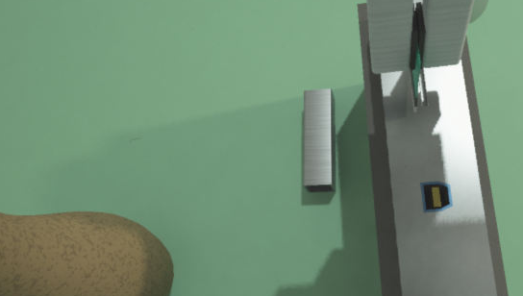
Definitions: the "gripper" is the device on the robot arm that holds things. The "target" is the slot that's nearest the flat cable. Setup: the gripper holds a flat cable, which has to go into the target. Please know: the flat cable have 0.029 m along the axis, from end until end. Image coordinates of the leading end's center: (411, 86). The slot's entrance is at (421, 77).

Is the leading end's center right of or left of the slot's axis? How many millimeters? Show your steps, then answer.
Leading end at (411, 86), slot at (421, 77)
Gap along the axis ≈ 0.8 mm
Pushed straight in, it lands at (411, 87)
Its miss has a component of 9.0 px left
Scale that way ≈ 2.93 px/mm
Offset = 9.0 / 2.93 = 3.1 mm
=> left, 3.1 mm

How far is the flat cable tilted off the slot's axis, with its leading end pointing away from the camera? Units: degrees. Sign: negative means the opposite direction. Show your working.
If it were straight, the flat cable would be seen about 27° from end-on
It's seen about 31° from end-on
Its tail end leans 31 - 27 = 4° farther from the camera, so its leading end points closer to the camera
=> -4

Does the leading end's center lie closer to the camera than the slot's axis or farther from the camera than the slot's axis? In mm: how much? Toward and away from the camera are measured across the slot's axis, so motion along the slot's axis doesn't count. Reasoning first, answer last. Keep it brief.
Leading end at (411, 86), slot at (421, 77)
Gap along the axis ≈ 0.8 mm
Pushed straight in, it lands at (411, 87)
Its miss has a component of 10.5 px closer to the camera
Scale that way ≈ 2.61 px/mm
Offset = 10.5 / 2.61 = 4.0 mm
=> closer, 4.0 mm

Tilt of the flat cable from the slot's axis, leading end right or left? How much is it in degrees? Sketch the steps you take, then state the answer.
Leading end at (411, 86)
10 mm back along its center line: (413, 70)
If it were straight, that would be at (412, 72)
The difference has a component of 0.1 px right
At about 3.12 px/mm, that's 0.1 / 3.12 = 0.0 mm
Its tail end leans asin(0.0 / 10) = 0° that way
=> 0°

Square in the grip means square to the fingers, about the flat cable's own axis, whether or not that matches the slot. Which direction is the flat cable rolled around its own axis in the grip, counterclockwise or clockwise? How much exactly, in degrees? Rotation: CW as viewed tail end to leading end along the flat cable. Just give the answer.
0°
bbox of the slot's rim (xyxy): [416, 50, 427, 105]
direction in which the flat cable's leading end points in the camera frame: [0.14, 0.36, 0.92]
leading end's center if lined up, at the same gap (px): (421, 76)
